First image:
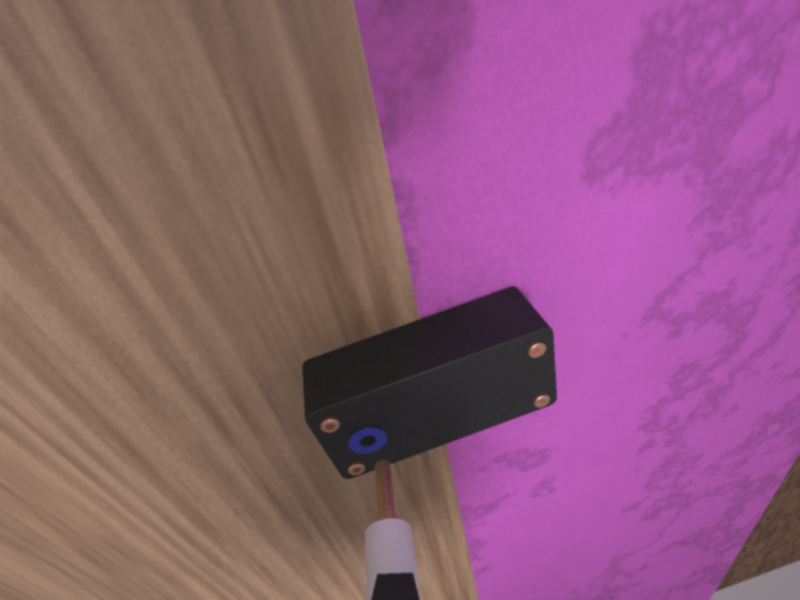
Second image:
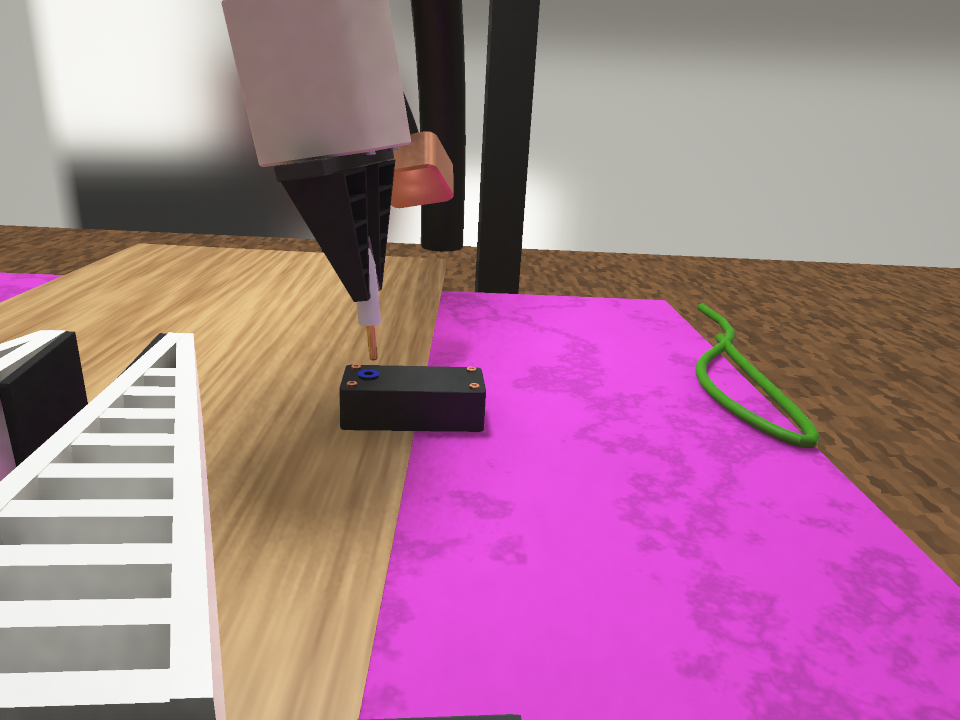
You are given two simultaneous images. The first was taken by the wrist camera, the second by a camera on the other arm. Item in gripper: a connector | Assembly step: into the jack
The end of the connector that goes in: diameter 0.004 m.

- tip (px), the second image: (373, 359)
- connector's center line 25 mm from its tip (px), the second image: (368, 308)
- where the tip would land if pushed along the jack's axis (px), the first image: (377, 439)
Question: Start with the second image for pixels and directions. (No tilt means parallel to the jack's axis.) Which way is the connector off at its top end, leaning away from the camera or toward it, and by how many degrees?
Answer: Away from the camera, 4°
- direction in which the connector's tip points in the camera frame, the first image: [-0.11, -0.54, 0.84]
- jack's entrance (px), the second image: (368, 373)
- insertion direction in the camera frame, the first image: [-0.22, -0.55, 0.80]
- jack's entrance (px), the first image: (367, 441)
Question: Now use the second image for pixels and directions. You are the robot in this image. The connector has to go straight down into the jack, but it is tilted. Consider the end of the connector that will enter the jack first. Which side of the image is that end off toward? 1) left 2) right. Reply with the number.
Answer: 2
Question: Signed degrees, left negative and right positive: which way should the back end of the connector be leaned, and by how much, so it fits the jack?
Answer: +6°
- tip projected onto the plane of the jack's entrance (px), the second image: (373, 374)
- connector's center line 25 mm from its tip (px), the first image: (390, 565)
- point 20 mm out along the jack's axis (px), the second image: (368, 334)
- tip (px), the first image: (382, 462)
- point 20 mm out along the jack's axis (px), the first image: (381, 510)
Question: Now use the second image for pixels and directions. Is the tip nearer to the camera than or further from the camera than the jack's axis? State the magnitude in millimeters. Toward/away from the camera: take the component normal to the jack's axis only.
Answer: nearer, 1 mm
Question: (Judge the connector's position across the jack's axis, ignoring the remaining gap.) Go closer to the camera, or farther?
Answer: Farther.
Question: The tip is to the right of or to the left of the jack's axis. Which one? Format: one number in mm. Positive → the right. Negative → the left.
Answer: 3
